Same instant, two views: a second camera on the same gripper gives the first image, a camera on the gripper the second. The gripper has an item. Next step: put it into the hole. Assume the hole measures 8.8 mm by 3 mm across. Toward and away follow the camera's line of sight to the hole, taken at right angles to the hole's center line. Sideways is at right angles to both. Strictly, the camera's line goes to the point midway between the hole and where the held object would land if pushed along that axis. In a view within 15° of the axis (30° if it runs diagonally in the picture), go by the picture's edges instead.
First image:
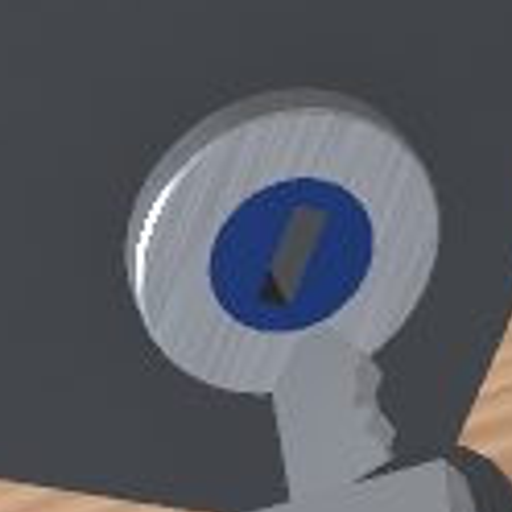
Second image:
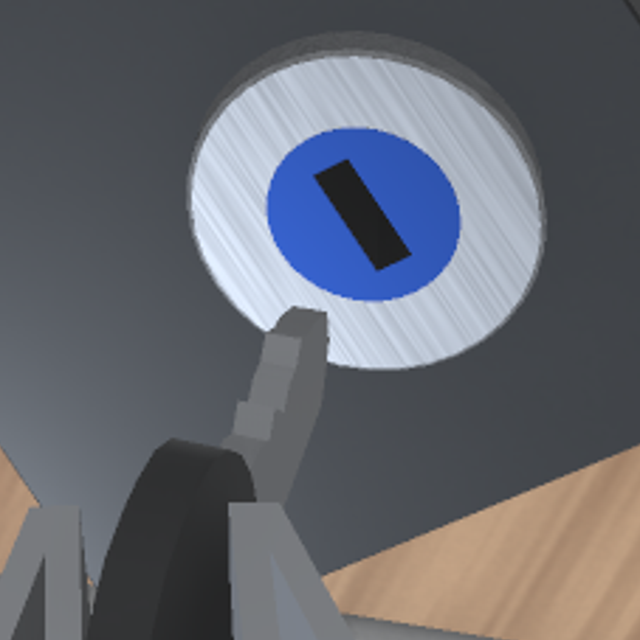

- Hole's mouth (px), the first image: [292, 256]
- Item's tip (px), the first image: [320, 344]
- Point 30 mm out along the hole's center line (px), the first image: [434, 509]
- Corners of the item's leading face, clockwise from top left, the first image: [297, 343], [323, 323], [342, 345], [317, 365]
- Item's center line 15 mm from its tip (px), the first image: [347, 469]
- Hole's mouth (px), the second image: [362, 214]
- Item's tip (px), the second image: [311, 323]
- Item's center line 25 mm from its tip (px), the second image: [204, 595]
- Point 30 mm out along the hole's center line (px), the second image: [345, 461]
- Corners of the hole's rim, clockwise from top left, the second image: [312, 175], [347, 157], [412, 254], [377, 271]
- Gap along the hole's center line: 14 mm
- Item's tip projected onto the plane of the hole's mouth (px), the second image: [322, 222]
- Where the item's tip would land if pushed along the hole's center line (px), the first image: [263, 240]

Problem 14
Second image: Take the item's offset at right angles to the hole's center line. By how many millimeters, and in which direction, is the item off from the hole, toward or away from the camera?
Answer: 1 mm away from the camera

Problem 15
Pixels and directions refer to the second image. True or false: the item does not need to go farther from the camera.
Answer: True

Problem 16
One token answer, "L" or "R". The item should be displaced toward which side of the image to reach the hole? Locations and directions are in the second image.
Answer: R

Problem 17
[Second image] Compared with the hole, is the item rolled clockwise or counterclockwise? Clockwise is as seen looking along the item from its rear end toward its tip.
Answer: Clockwise

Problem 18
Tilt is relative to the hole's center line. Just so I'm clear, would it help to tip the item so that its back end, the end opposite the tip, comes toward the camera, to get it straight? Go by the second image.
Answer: Yes

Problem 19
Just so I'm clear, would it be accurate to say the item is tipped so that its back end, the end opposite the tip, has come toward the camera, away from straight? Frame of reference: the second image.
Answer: No

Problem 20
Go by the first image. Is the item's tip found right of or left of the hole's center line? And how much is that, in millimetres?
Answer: Left, 1 mm

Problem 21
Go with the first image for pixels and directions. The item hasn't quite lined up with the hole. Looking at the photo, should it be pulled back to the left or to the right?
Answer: It should be pulled back to the right.
